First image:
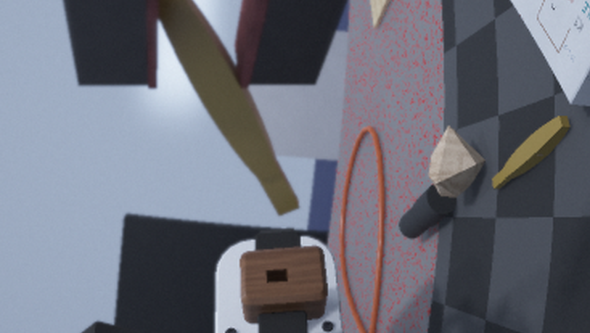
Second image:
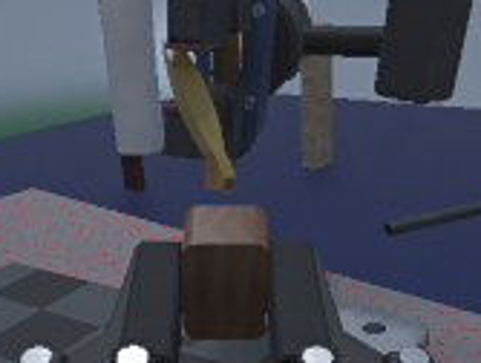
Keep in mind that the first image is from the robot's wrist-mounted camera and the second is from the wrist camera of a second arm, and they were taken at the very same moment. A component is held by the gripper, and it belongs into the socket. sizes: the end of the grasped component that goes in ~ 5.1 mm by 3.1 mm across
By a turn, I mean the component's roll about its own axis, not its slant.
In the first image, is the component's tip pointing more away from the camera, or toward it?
Away
